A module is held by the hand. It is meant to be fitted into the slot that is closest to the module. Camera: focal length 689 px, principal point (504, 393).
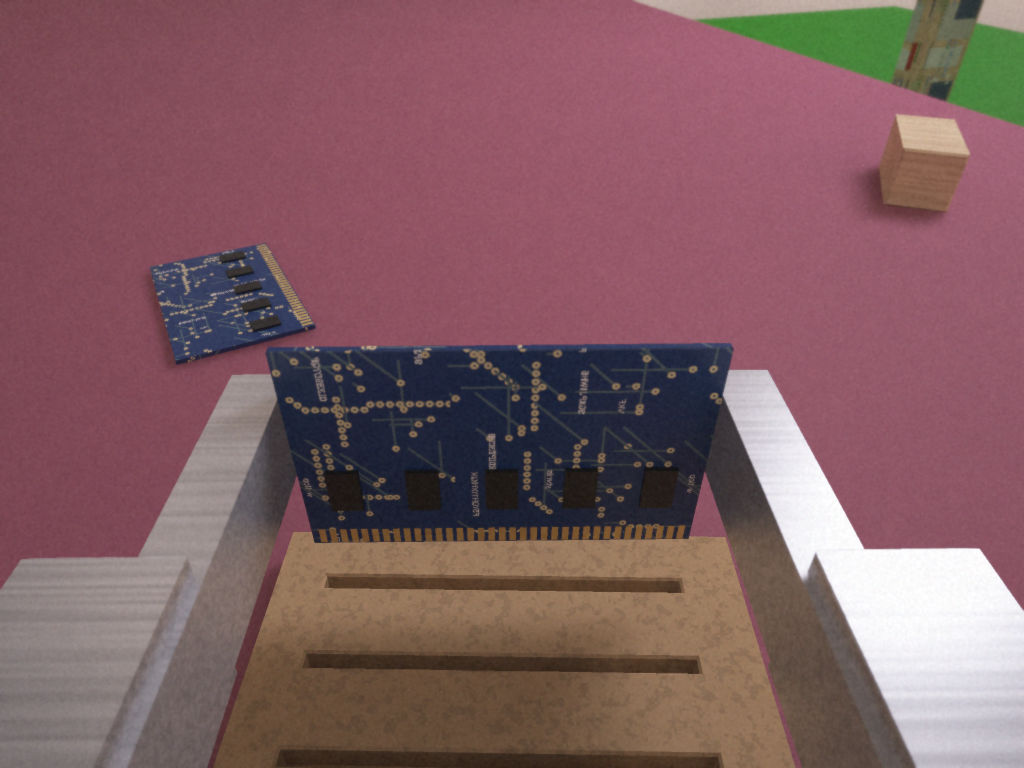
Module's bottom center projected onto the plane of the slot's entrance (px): (502, 583)
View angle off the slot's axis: 37.1°
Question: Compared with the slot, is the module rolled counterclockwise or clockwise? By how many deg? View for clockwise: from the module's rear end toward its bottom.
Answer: 1.7° counterclockwise
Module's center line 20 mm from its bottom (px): (501, 462)
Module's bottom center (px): (501, 538)
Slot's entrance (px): (502, 583)
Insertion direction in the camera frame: [0.00, 0.79, 0.61]
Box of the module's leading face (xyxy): [322, 533, 680, 543]
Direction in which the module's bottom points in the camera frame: [0.00, 0.79, 0.61]
